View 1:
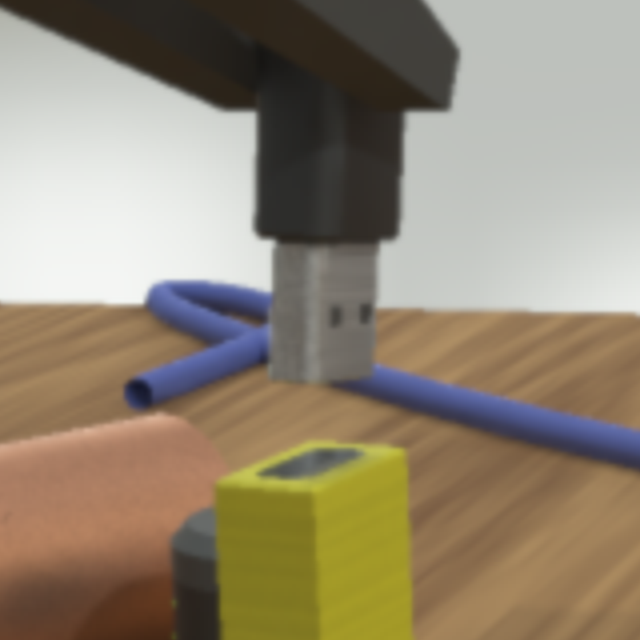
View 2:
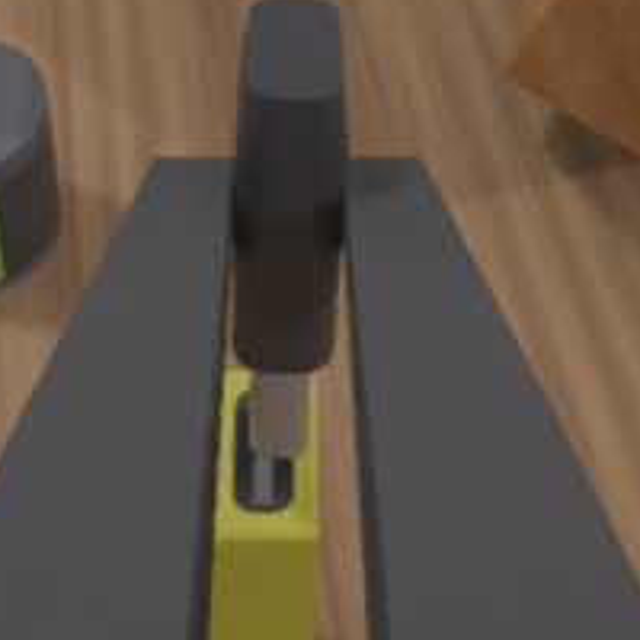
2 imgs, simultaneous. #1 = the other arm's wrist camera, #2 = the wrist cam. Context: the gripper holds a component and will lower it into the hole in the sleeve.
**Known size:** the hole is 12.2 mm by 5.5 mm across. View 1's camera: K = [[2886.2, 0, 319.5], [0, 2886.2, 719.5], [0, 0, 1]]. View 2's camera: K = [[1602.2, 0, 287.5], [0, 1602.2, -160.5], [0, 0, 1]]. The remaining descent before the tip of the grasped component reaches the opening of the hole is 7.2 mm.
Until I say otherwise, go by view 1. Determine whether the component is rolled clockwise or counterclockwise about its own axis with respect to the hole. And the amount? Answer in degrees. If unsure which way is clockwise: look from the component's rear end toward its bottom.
0 degrees
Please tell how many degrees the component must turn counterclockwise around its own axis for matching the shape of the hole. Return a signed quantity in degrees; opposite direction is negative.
0
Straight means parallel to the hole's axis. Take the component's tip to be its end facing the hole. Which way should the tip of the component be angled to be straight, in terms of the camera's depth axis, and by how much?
Away from the camera, 5°
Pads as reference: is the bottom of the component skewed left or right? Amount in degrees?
2 degrees left
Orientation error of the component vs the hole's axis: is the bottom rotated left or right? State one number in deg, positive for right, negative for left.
-5
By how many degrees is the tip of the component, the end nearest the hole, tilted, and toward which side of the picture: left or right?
5° to the left
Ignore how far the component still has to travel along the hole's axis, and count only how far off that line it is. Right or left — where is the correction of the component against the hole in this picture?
Left
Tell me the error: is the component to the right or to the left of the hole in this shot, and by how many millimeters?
To the right, 1.2 millimeters
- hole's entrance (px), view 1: (311, 463)
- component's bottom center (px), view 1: (321, 378)
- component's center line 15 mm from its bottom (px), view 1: (328, 194)
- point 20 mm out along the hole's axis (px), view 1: (300, 223)
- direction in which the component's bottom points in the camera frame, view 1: [-0.04, 0.98, 0.21]
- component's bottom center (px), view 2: (278, 402)
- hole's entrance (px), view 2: (263, 449)
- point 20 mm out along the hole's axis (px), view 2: (263, 314)
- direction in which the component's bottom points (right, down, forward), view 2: [-0.03, 0.85, 0.52]
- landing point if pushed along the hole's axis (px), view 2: (278, 448)
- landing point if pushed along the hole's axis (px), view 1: (325, 464)
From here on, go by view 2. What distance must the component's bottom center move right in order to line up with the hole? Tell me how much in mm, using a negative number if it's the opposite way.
-1.3
